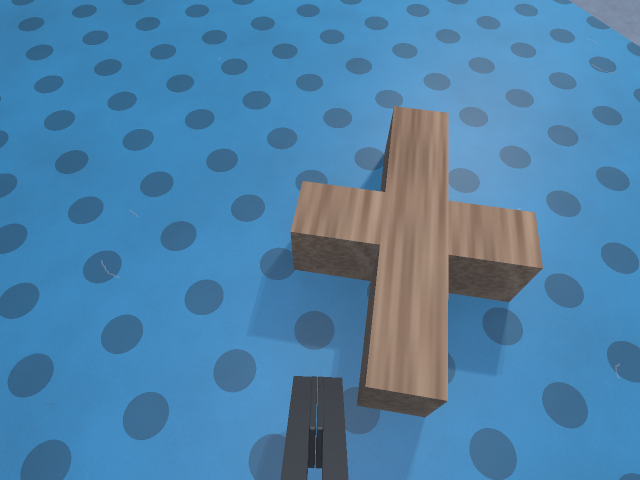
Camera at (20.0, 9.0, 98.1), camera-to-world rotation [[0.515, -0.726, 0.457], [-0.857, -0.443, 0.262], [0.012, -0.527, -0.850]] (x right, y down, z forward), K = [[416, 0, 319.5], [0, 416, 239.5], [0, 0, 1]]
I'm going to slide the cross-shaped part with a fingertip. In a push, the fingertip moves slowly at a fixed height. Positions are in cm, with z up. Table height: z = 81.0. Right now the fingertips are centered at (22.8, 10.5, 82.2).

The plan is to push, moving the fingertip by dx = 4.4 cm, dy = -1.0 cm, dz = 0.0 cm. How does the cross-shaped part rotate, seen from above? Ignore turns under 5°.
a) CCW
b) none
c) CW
a
